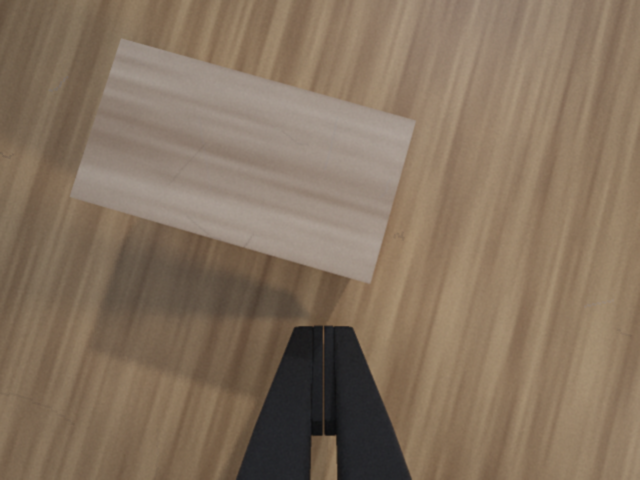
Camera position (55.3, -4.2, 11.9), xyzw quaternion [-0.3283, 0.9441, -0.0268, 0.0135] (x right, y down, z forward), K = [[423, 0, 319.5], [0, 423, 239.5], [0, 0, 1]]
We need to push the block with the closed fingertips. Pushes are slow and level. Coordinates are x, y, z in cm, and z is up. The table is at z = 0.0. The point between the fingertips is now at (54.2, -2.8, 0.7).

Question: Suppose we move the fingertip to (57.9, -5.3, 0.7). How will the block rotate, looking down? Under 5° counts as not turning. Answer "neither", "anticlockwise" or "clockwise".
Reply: anticlockwise
